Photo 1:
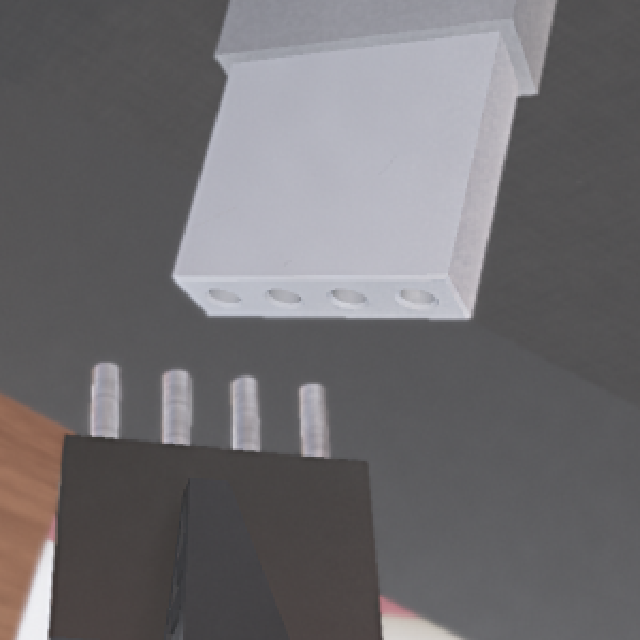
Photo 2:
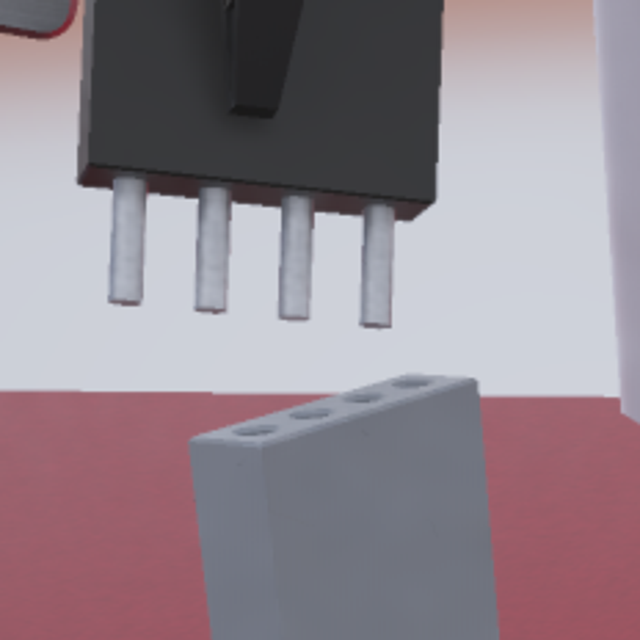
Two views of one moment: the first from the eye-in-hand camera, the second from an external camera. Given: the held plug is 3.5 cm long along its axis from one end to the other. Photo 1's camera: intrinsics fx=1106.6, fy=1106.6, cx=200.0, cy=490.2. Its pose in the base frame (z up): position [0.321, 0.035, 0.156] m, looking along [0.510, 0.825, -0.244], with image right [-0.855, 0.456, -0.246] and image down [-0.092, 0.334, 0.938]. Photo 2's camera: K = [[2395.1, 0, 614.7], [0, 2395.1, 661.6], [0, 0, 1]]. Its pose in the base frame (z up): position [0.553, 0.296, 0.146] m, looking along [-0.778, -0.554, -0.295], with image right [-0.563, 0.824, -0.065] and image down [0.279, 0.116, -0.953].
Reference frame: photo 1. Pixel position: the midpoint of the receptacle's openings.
[315, 299]

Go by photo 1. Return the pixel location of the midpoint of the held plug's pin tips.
[211, 381]

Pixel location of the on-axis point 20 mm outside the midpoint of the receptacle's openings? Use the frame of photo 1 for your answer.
[274, 464]

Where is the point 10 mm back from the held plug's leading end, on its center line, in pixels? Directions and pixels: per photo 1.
[211, 455]

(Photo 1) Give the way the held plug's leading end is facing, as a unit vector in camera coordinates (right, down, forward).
[0.00, -0.87, 0.49]

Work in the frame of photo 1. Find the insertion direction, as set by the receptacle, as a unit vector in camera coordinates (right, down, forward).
[0.25, -0.94, 0.24]

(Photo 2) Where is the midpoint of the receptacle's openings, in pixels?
[339, 405]

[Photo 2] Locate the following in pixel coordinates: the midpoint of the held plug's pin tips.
[252, 314]

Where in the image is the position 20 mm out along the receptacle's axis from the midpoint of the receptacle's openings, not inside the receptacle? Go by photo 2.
[318, 203]

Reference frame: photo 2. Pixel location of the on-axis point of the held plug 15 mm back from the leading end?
[258, 159]

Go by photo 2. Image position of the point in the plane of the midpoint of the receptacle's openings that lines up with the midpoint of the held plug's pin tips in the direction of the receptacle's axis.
[264, 426]

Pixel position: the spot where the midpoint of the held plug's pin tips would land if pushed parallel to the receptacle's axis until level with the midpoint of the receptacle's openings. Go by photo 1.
[233, 296]

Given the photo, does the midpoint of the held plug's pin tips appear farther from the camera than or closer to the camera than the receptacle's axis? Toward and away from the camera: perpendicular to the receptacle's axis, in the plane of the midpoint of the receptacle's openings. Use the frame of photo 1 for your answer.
farther

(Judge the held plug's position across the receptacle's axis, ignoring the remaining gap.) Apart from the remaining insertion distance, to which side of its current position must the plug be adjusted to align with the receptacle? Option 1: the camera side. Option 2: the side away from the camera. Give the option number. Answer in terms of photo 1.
1

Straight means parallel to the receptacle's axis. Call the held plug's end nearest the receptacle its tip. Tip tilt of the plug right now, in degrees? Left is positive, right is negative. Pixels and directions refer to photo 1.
+13°

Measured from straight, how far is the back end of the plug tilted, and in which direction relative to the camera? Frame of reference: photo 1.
16°, toward the camera

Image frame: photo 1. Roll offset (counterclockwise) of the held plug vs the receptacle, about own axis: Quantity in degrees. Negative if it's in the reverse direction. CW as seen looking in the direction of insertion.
-36

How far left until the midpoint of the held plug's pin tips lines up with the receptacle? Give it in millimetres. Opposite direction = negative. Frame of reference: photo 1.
-9.2

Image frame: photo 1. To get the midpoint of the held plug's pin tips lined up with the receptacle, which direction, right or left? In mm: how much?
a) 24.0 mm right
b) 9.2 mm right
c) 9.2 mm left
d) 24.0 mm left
b
